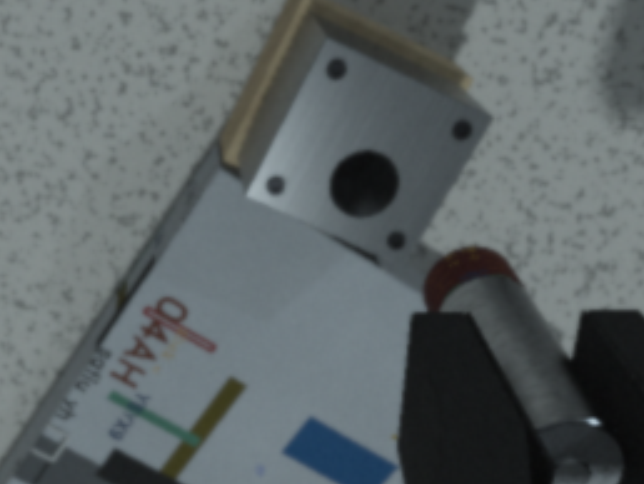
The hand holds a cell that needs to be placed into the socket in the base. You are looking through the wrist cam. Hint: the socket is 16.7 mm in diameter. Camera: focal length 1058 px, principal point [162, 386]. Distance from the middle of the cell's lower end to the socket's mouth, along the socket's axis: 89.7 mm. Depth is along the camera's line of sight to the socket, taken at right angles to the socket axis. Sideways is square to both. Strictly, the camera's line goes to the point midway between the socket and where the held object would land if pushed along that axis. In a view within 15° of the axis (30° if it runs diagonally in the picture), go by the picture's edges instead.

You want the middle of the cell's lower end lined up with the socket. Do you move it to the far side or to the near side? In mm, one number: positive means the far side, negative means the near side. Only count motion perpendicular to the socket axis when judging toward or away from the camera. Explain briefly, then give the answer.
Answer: Tip at [468, 287], socket at [364, 184]
Gap along the axis ≈ 89.7 mm
Pushed straight in, it lands at [374, 134]
Its miss has a component of 37.8 px to the near side
Scale that way ≈ 4.04 px/mm
Offset = 37.8 / 4.04 = 9.4 mm
Answer: 9.4

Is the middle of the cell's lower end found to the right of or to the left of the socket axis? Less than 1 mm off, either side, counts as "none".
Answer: Right
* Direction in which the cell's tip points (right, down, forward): [0.02, -0.51, 0.86]
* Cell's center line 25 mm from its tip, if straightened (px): [512, 359]
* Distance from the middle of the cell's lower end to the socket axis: 12.0 mm
